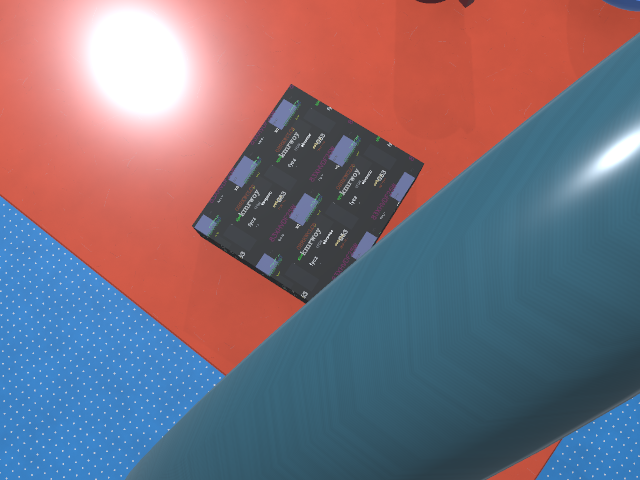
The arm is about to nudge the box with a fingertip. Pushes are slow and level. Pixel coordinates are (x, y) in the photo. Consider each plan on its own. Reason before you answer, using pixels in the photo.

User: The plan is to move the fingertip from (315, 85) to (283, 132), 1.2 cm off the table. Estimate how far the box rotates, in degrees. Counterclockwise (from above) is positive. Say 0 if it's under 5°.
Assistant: Center of mass: (309, 201)
Looking along the push, its line passes 6.7 cm right of the center of mass.
Pushing on the right turns it counterclockwise.
Answer: 15

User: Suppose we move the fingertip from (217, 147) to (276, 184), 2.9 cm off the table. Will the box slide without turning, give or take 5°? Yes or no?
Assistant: Center of mass: (309, 201)
Looking along the push, its line passes 0.4 cm right of the center of mass.
That leaves almost no lever to turn it.
Answer: Yes
